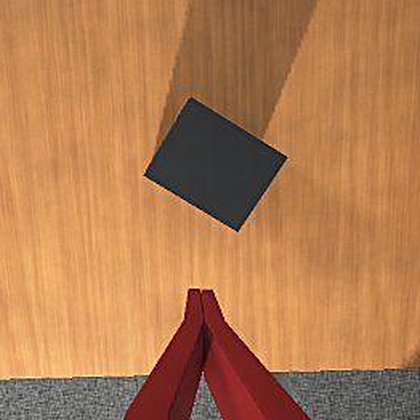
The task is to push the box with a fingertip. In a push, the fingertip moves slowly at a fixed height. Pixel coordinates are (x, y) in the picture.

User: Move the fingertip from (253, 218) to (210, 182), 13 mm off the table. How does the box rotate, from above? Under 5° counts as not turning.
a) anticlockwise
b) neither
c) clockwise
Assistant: c
